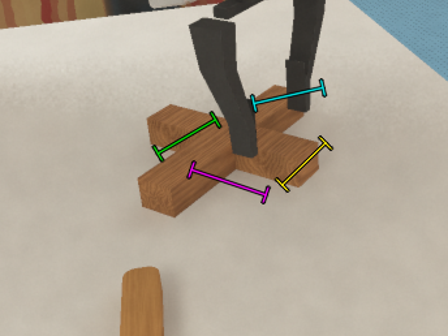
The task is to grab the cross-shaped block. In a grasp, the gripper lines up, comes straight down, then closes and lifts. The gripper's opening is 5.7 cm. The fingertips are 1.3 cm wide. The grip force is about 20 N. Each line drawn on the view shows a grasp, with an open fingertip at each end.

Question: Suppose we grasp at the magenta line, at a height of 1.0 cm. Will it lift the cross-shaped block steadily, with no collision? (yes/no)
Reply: no
